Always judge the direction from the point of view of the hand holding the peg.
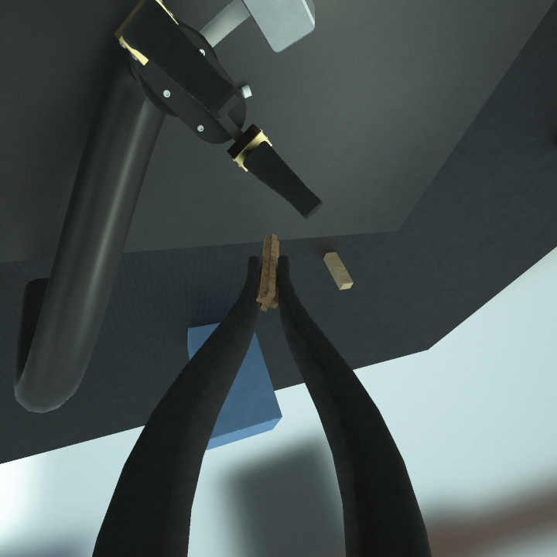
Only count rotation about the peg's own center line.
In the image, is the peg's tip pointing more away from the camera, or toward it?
away
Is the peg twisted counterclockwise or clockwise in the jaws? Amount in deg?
clockwise, 26.6 deg
